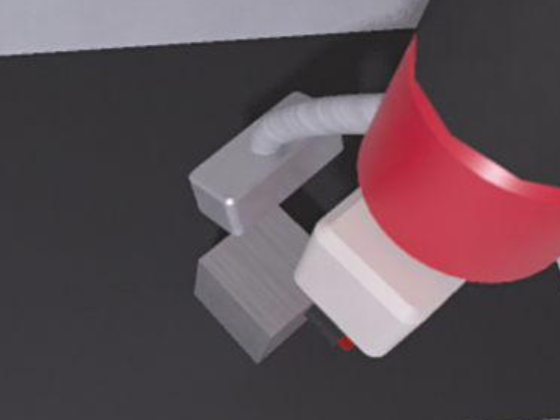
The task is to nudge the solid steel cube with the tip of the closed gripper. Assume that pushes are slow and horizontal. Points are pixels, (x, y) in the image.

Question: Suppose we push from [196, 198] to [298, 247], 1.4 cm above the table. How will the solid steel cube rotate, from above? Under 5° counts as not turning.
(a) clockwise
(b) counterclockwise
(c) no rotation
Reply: a
